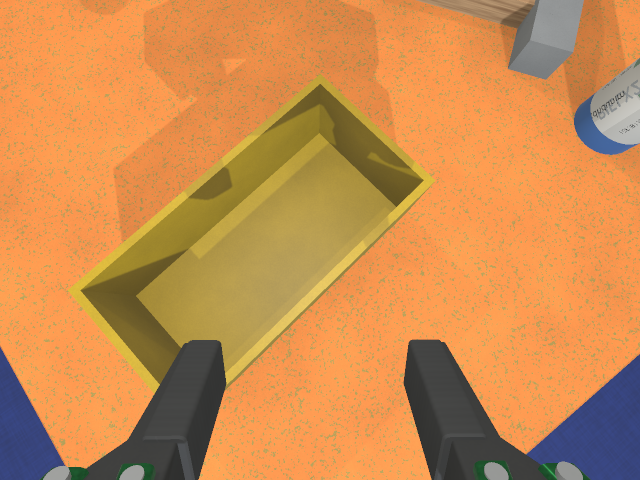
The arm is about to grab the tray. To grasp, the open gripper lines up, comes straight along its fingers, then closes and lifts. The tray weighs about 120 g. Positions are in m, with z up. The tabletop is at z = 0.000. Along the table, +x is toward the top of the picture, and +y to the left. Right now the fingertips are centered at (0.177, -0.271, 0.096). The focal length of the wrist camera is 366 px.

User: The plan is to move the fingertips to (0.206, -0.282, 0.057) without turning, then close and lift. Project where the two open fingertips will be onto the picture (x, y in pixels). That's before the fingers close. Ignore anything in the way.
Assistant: (274, 282) and (405, 282)

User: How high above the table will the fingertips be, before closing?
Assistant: 0.057 m

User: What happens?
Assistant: It slips out of the fingers as they lift.

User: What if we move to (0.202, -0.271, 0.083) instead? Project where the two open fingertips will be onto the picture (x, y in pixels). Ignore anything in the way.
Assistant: (236, 287) and (393, 287)

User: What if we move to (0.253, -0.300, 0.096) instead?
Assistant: (315, 146) and (476, 146)
